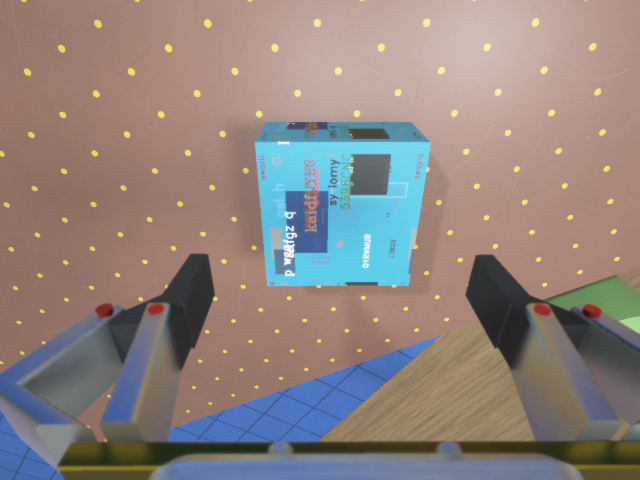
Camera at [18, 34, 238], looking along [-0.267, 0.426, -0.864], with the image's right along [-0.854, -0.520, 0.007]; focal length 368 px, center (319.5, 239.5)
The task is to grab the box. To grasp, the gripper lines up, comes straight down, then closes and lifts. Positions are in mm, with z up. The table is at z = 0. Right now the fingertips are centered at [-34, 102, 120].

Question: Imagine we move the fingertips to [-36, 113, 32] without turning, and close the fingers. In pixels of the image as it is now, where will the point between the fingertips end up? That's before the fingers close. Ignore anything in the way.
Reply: [325, 206]

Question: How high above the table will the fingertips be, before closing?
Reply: 32 mm

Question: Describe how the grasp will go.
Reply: A finger hits the box on the way in.

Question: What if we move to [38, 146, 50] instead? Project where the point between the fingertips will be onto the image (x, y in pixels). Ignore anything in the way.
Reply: [182, 202]

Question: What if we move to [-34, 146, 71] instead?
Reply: [293, 279]

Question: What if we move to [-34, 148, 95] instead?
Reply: [288, 311]

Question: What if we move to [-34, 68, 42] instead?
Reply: [367, 146]

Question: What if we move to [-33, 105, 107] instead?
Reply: [333, 261]

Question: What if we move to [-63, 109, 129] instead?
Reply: [393, 331]

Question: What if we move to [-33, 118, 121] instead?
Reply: [317, 304]

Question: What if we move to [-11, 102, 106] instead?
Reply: [291, 231]
